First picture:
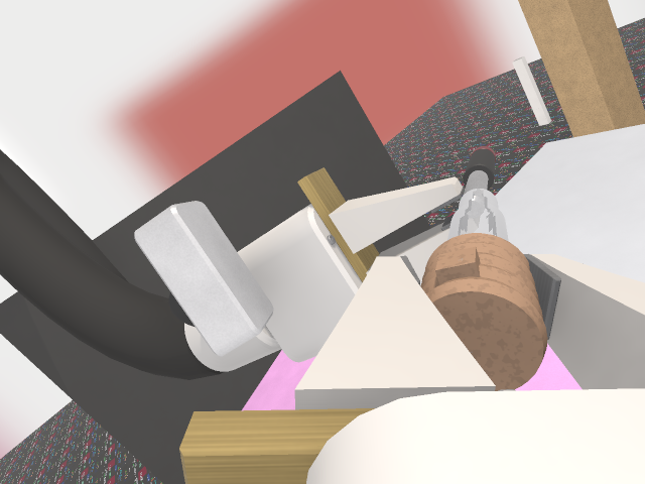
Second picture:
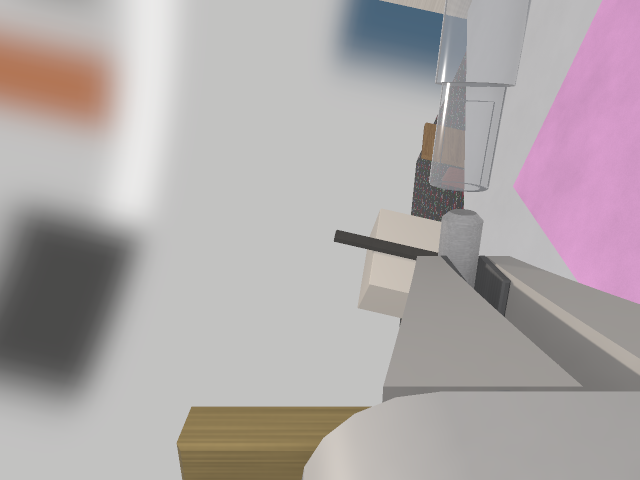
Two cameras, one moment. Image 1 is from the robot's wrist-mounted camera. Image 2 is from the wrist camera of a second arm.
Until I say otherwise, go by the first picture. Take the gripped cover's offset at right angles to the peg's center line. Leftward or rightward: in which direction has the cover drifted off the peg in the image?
Rightward
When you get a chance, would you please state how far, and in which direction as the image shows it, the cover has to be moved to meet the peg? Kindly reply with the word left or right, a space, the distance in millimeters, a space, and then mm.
left 2.1 mm
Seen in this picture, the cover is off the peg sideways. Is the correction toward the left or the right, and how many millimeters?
Toward the left, 2.1 mm
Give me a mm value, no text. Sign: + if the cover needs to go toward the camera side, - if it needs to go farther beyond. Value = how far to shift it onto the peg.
-2.8
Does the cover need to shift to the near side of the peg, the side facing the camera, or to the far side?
far
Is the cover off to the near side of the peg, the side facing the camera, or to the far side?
near
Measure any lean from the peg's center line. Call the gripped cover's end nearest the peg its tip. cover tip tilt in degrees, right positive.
-2
